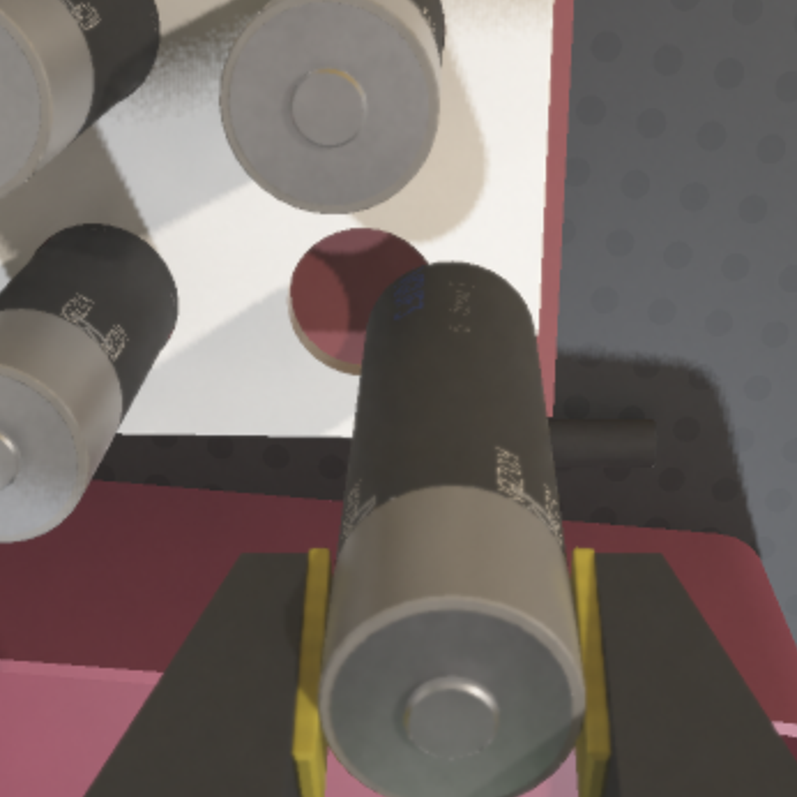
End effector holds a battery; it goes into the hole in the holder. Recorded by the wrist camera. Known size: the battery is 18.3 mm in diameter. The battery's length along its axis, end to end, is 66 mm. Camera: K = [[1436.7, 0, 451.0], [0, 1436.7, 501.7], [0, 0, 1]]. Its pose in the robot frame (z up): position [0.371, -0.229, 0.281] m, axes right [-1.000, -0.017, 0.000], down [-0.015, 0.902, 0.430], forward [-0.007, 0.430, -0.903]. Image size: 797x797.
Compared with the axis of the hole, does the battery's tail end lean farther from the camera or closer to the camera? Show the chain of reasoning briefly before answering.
If it were straight, the battery would be seen about 19° from end-on
It's seen about 23° from end-on
Its tail end leans 23 - 19 = 4° farther from the camera, so its tip points closer to the camera
Final answer: farther

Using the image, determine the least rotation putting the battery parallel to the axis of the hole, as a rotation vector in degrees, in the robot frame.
[4, 0, 0]

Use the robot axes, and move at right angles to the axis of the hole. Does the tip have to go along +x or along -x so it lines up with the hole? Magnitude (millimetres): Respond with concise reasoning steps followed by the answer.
Move right ≈ -10.2 mm, along [-1.00, 0.09, 0.00]
Move farther from the camera ≈ 3.9 mm, along [0.09, 1.00, 0.00]
x: -10.2 × -1.0 + 3.9 × 0.09 = 10.6 mm
Final answer: +x, 10.6 mm

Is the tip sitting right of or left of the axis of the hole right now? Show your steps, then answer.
Tip at [450, 340], hole at [364, 303]
Gap along the axis ≈ 21.9 mm
Pushed straight in, it lands at [450, 281]
Its miss has a component of 84.0 px right
Scale that way ≈ 8.23 px/mm
Offset = 84.0 / 8.23 = 10.2 mm
Final answer: right

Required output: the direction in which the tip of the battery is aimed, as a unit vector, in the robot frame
[0.00, -0.06, -1.00]

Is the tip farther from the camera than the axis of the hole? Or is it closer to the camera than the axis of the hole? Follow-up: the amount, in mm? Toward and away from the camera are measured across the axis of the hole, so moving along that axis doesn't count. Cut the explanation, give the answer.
closer, 3.9 mm

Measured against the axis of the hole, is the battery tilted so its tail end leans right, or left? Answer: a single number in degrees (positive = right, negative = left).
0
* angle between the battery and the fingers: 19°
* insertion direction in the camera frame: [0.00, -0.43, 0.90]
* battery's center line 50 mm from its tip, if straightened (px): [450, 557]
